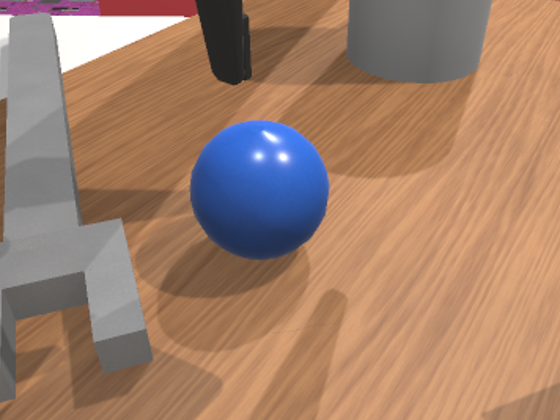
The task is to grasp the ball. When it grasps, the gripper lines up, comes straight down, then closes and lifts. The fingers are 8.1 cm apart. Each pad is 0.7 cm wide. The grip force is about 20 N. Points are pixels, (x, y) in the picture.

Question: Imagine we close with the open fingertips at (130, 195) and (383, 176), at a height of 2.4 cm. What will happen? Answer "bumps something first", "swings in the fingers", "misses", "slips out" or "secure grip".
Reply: secure grip
